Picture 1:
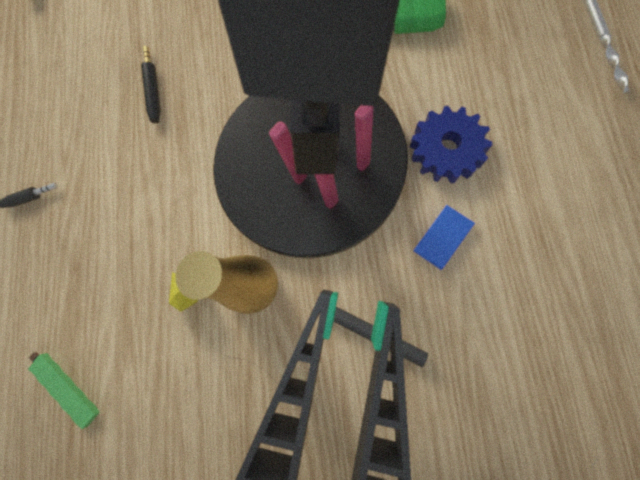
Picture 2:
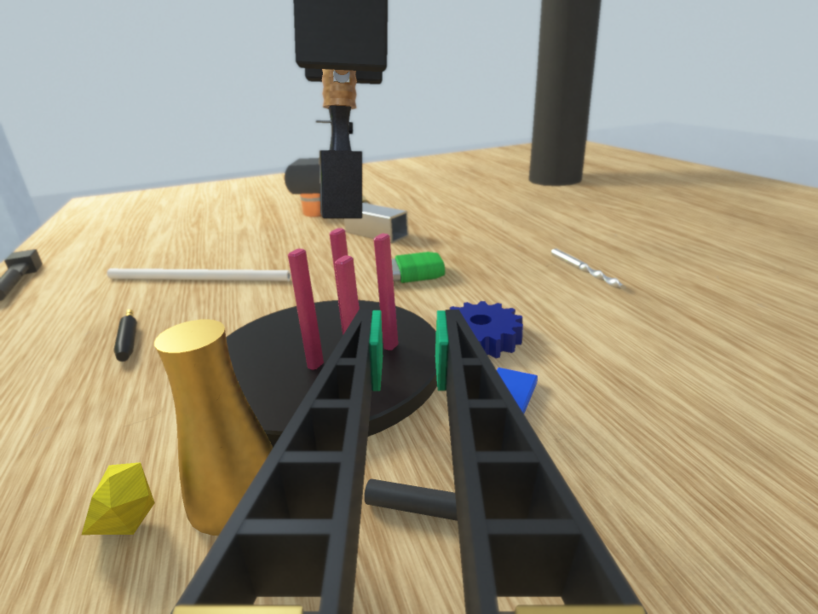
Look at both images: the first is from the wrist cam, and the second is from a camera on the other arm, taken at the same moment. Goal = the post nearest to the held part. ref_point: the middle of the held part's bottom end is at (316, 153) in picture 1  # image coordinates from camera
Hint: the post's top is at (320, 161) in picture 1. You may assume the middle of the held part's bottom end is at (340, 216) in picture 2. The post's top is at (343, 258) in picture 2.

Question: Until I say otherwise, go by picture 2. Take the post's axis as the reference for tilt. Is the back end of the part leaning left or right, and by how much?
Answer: Right, 6.3°

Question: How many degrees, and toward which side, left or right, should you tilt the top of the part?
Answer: 6.3 degrees, left

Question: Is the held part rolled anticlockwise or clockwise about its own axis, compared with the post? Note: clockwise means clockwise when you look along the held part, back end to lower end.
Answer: anticlockwise

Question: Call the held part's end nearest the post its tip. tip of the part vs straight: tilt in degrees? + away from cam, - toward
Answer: -9.6°

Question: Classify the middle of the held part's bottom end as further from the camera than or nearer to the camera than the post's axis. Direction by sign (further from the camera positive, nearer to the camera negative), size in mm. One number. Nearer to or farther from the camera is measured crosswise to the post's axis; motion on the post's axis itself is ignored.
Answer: -4.8

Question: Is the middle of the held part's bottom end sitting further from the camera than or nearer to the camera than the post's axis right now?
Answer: nearer

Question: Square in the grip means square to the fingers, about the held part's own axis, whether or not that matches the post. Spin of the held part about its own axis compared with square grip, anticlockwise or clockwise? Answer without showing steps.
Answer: anticlockwise

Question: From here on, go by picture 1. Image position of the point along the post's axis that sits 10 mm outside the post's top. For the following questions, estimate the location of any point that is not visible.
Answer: (316, 149)

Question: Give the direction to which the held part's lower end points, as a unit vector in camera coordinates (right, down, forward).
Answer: [0.00, 0.34, 0.94]

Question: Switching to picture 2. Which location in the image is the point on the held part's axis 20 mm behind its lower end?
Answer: (340, 152)

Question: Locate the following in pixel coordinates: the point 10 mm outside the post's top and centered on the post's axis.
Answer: (340, 231)

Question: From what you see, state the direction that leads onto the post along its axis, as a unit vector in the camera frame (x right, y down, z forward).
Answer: [0.06, 0.89, 0.45]

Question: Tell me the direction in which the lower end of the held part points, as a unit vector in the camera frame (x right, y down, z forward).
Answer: [-0.03, 0.96, 0.28]

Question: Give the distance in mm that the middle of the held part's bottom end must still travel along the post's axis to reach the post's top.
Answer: 16.7 mm

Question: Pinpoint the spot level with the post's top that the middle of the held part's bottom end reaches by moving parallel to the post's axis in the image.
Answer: (346, 263)

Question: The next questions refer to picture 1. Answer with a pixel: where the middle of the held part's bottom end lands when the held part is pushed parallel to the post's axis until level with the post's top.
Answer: (321, 173)

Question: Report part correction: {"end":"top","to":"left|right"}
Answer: {"end":"top","to":"left"}

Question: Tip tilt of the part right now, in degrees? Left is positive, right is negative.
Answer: +9.0°
